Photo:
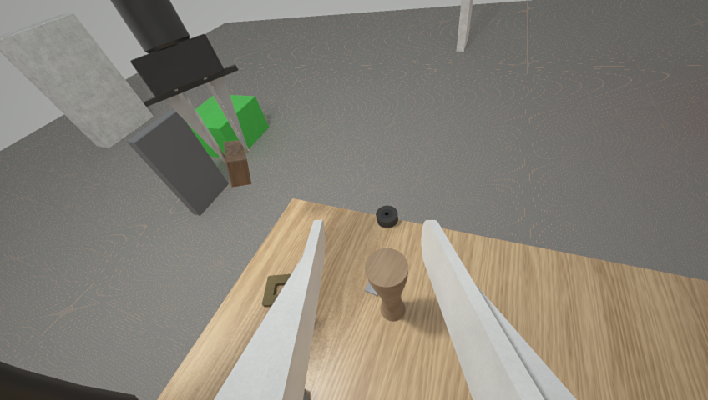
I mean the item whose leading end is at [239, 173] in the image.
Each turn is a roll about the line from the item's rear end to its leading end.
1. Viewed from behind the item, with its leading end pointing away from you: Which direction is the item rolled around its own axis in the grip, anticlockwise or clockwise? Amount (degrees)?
anticlockwise, 18°
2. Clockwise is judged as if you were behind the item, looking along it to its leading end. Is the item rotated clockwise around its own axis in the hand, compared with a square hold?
no
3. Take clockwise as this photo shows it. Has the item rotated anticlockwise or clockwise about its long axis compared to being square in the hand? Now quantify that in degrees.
clockwise, 18°
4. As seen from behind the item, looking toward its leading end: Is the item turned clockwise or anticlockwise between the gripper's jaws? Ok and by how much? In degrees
anticlockwise, 18°
